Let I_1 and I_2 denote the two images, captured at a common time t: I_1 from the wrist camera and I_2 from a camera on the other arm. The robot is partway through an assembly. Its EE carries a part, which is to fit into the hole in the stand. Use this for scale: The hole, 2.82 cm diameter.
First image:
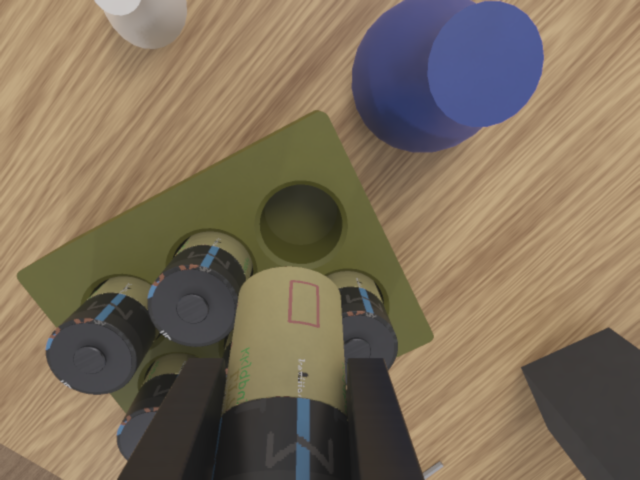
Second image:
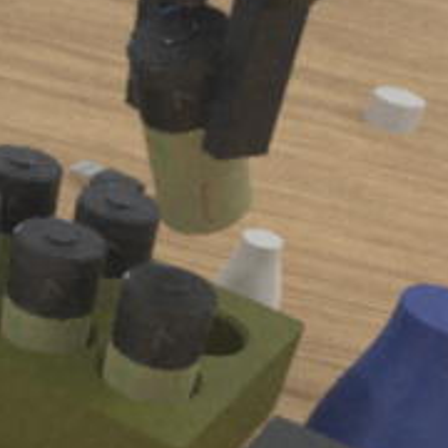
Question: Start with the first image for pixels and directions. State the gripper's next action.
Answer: Tilt the part's tail end 27° towards the camera, pivoting on its leading end. Shift the part 2.9 mm right and 8.3 mm towards the camera. Then slide it straight in.
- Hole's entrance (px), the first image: (301, 226)
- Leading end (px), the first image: (290, 298)
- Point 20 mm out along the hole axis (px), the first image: (301, 245)
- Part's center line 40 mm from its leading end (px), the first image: (282, 466)
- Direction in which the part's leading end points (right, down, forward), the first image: [-0.02, -0.71, 0.71]
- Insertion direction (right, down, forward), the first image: [-0.05, -0.31, 0.95]
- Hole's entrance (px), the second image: (200, 328)
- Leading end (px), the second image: (206, 204)
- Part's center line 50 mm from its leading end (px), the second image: (177, 34)
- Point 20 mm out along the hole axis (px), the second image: (217, 267)
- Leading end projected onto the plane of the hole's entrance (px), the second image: (173, 326)
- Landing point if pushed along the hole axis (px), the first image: (292, 249)
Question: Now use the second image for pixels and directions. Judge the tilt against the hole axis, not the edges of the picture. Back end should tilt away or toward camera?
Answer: away
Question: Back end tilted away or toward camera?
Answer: toward
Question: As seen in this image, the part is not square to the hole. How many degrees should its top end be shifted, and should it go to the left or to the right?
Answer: 20 degrees, to the right
